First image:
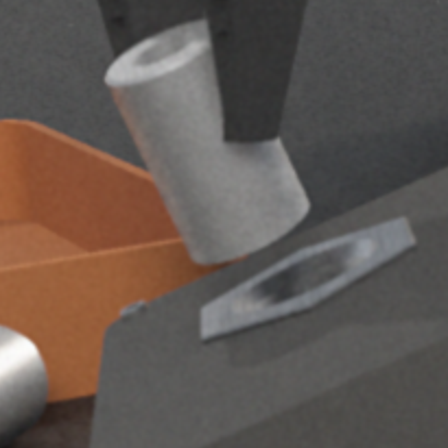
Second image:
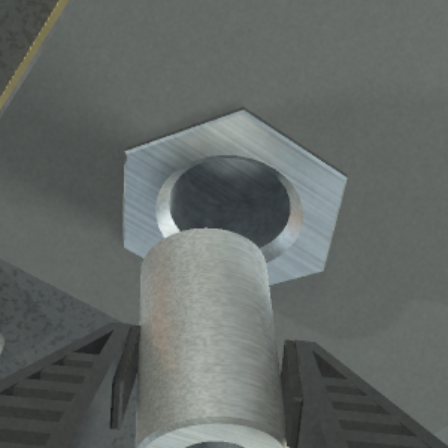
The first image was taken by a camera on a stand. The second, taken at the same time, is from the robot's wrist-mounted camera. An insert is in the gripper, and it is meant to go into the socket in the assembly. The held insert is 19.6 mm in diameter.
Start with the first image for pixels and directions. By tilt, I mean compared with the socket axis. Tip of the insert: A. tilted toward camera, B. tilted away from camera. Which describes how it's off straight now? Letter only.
B
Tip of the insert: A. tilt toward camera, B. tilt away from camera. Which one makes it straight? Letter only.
A
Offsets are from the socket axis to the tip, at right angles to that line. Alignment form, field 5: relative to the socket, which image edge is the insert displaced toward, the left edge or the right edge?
Left edge
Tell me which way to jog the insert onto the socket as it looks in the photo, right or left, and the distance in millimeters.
Right, 4.7 millimeters
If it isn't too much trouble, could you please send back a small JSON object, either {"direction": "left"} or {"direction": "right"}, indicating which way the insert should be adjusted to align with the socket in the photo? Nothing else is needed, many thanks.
{"direction": "right"}
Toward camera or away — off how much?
1.0 mm away from the camera.
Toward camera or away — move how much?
1.0 mm toward the camera.
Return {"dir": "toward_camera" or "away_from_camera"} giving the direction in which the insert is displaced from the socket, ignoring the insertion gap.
{"dir": "away_from_camera"}
